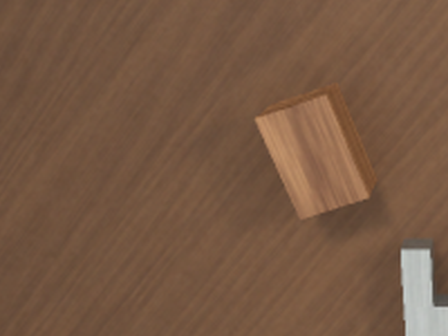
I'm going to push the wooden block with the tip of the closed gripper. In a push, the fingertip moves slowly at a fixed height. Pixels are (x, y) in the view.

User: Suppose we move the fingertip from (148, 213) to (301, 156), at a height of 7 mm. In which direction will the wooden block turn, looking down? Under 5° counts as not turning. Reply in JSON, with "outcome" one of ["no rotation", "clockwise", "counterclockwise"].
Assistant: {"outcome": "no rotation"}
